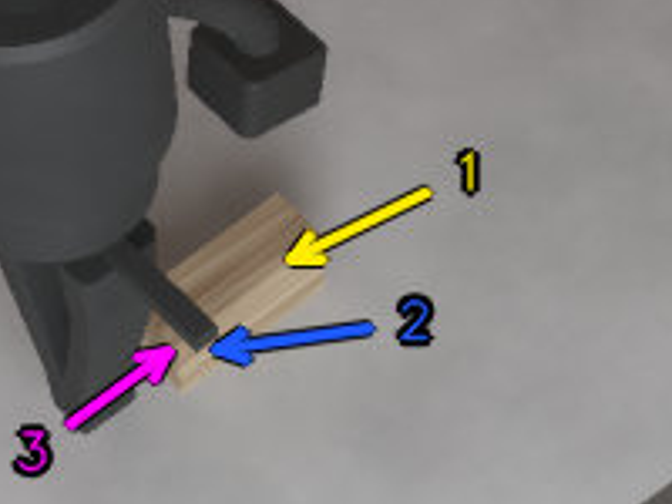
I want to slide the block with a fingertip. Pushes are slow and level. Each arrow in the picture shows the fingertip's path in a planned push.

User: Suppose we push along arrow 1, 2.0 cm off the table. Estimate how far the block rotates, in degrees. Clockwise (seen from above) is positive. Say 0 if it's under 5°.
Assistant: 0
